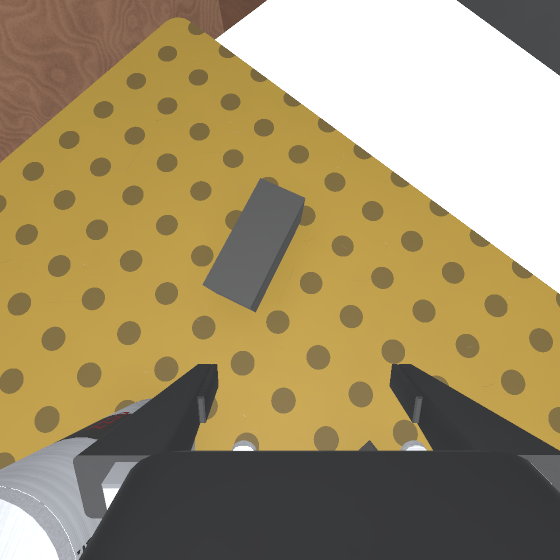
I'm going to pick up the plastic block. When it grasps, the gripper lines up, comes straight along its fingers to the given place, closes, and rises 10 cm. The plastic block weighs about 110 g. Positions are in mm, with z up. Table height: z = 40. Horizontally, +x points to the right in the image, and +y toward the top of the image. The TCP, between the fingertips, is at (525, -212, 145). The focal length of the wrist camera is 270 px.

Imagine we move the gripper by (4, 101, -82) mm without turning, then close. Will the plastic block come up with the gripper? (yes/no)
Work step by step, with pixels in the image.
Open fingertips: (253, 218) and (342, 218)
Their height above the table: 23 mm
Way in: a finger hits the plastic block at (249, 225).
Answer: no

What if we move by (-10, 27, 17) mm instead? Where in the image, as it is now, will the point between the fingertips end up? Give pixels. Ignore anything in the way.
(278, 302)

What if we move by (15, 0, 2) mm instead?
(342, 375)
